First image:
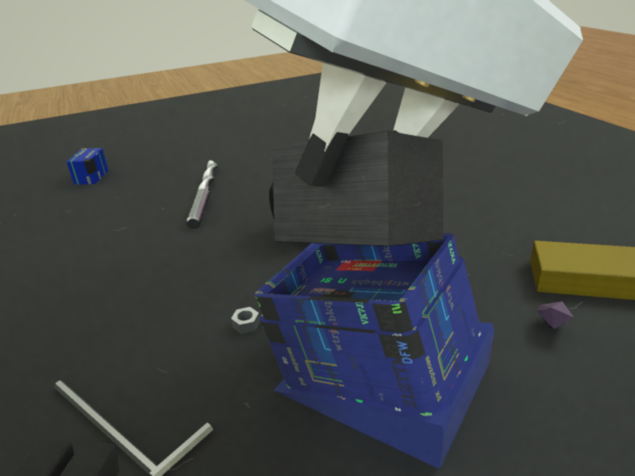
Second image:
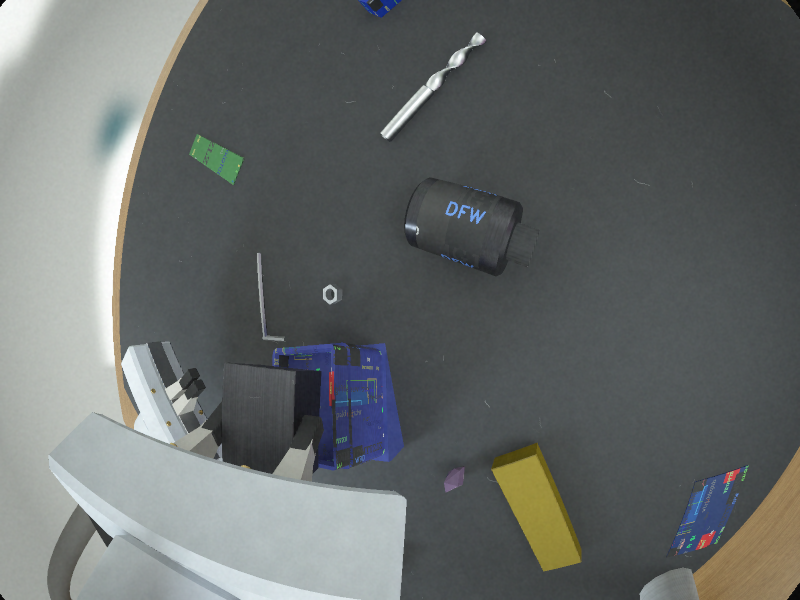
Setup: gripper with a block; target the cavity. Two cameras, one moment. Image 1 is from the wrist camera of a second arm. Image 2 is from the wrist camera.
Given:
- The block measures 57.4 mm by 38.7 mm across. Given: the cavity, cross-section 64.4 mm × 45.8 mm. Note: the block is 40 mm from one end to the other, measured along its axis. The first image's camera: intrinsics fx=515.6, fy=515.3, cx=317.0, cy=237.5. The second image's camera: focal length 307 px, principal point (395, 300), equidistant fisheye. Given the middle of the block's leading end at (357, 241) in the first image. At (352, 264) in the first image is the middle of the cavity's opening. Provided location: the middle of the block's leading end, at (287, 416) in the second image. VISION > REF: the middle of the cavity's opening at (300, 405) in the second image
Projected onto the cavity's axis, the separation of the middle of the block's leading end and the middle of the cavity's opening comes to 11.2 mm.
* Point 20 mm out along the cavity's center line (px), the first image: (338, 222)
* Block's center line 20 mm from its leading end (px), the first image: (356, 192)
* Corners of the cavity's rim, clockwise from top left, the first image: (264, 291), (320, 241), (442, 237), (396, 297)
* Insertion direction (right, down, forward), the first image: [0.30, 0.89, 0.35]
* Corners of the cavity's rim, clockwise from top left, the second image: (276, 354), (328, 351), (331, 463), (278, 451)
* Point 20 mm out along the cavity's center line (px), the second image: (275, 407)
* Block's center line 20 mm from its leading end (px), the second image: (273, 421)
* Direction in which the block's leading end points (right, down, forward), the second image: [0.05, 0.22, 0.97]
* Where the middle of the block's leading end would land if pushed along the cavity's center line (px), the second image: (301, 415)
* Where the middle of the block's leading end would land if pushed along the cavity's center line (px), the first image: (364, 264)
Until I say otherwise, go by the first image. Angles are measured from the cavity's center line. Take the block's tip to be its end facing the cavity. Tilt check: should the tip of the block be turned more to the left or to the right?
right
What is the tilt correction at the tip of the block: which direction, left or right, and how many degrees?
Right, 17°
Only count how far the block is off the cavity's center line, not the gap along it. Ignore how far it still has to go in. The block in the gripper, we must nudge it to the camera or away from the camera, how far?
Away from the camera, 3.4 mm.
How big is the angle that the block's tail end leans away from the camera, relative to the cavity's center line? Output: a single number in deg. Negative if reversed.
18
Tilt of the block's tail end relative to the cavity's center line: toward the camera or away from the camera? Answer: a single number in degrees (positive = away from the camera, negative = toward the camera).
18
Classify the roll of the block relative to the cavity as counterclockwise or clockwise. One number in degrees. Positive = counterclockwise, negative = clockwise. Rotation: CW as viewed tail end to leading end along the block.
-5
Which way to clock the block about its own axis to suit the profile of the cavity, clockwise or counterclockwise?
Counterclockwise
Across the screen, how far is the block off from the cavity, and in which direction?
4.9 mm to the right
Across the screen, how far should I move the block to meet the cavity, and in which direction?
4.9 mm to the left
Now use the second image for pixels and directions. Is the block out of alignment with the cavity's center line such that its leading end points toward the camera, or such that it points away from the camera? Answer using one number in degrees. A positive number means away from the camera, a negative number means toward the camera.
24
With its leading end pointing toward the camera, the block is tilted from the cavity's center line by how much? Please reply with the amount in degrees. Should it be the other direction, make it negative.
-24
